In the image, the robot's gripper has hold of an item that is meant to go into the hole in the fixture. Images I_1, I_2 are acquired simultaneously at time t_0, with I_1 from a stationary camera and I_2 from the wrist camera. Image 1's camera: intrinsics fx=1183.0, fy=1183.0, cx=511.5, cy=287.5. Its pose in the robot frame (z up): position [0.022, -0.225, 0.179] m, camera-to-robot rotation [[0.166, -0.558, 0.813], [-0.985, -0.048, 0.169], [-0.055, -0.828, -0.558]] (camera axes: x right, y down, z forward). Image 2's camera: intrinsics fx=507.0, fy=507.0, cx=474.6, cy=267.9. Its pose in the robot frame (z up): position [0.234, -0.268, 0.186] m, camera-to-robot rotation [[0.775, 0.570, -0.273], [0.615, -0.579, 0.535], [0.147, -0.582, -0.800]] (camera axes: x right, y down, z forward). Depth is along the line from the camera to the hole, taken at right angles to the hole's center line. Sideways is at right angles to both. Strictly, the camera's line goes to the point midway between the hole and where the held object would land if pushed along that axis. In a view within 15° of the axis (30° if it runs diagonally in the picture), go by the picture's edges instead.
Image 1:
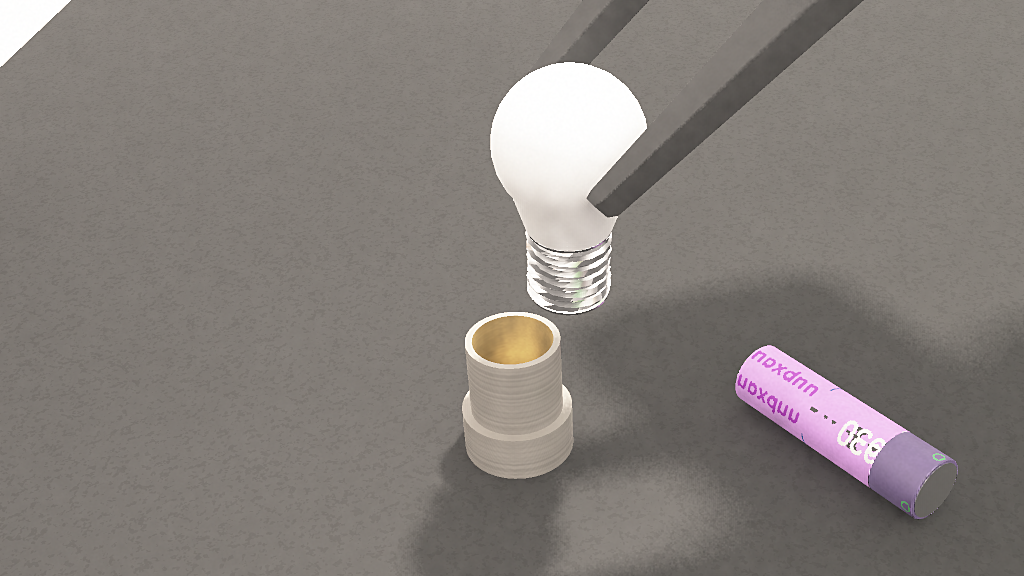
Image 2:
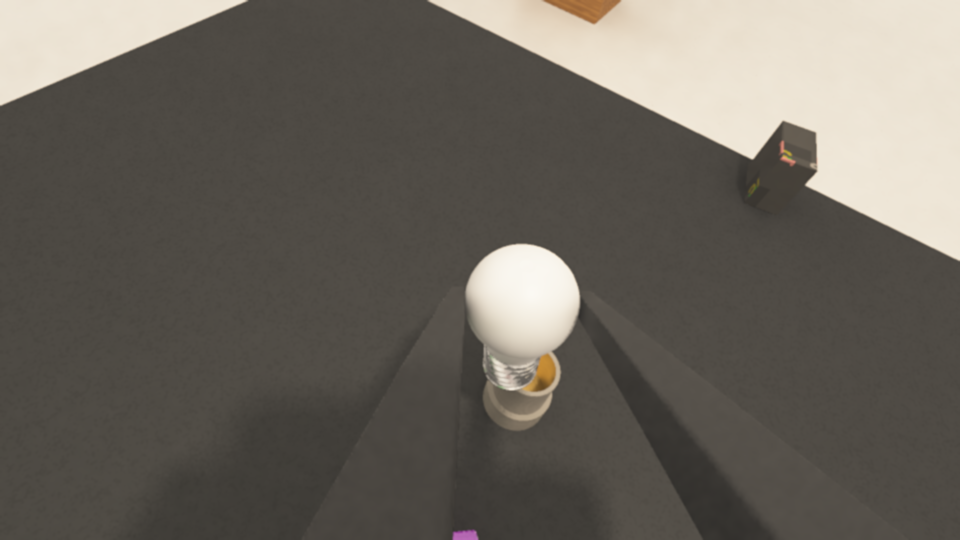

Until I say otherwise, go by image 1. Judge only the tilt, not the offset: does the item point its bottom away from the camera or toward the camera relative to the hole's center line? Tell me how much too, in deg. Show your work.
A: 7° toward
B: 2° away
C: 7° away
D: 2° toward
If it were straight, the item would be seen about 56° from end-on
It's seen about 49° from end-on
Its top leans 56 - 49 = 7° toward the camera, so its bottom points away from the camera
Answer: C
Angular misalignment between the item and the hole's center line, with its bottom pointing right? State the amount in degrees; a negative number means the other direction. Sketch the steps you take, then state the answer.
Bottom at [568, 289]
30 mm back along its center line: [569, 167]
If it were straight, that would be at [564, 157]
The difference has a component of 3.9 px right
At about 5.38 px/mm, that's 3.9 / 5.38 = 0.7 mm
Its top leans asin(0.7 / 30) = 1° that way, so its bottom points left
Answer: -1
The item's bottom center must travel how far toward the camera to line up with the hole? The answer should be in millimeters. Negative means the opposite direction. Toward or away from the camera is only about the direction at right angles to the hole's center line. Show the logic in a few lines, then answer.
Image 1: bottom at [568, 289], hole at [512, 339]
Image 2: bottom at [509, 366], hole at [531, 367]
Let g be the gap along the axis, d the offset away from image 1's camera, and s the offset to the right in image 1
s ≈ 12.2 mm
In image 1 it looks 9.2 mm out along the axis: 0.81 g + 0.59 d - 0.02 s = 9.2
In image 2 it looks -5.9 mm across the axis (right is positive): 1.0 d + 0.02 s = -5.9
Solving: g = 16.1 mm, d = -6.1 mm
Answer: -6.1
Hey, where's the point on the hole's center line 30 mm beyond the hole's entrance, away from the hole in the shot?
[504, 218]
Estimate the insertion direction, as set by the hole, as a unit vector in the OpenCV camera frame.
[0.06, 0.83, 0.56]
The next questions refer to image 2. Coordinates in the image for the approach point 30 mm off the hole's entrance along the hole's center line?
[555, 324]
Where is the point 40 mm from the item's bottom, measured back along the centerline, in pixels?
[523, 290]
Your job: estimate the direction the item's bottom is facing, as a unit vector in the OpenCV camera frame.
[-0.03, 0.62, 0.79]
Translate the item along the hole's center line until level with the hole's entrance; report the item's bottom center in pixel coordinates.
[500, 387]
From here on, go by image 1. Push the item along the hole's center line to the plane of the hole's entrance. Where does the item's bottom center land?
[570, 354]
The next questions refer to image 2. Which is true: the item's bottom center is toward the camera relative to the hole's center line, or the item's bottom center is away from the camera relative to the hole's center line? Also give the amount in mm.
Toward, 12.1 mm
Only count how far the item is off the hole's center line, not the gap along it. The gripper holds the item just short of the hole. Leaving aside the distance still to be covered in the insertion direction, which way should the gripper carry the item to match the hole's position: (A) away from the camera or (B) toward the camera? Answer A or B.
A
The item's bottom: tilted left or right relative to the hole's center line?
Right
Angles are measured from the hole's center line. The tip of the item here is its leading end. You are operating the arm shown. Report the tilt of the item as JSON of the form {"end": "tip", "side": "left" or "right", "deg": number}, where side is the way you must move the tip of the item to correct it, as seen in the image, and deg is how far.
{"end": "tip", "side": "left", "deg": 7}
